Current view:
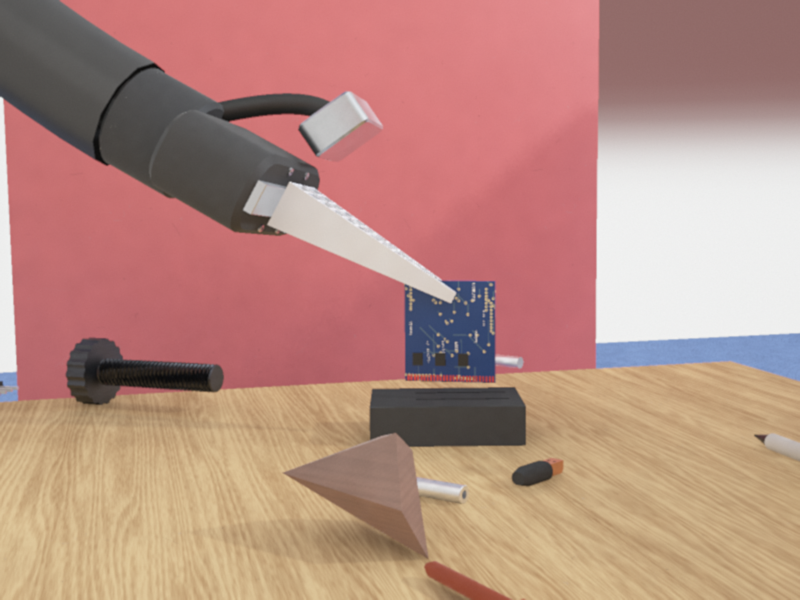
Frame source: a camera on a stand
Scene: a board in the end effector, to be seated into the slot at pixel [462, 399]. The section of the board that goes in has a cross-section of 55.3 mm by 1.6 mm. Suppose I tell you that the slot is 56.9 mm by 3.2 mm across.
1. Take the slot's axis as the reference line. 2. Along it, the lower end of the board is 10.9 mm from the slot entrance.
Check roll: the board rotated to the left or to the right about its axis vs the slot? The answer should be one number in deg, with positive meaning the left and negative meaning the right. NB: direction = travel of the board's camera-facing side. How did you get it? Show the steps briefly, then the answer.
Across its lower end, its midline runs from [406, 380] to [494, 382]
Matched to the slot, that would run from [405, 382] to [494, 381]
So it's rolled about 11° to the left
Answer: 11
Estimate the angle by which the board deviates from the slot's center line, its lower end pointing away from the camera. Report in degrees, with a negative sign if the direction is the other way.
0
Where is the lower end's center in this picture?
[450, 381]
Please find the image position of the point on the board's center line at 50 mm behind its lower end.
[449, 300]
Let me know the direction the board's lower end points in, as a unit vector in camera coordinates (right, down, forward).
[0.01, 0.99, 0.11]
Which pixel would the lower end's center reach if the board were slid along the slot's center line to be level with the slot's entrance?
[450, 399]
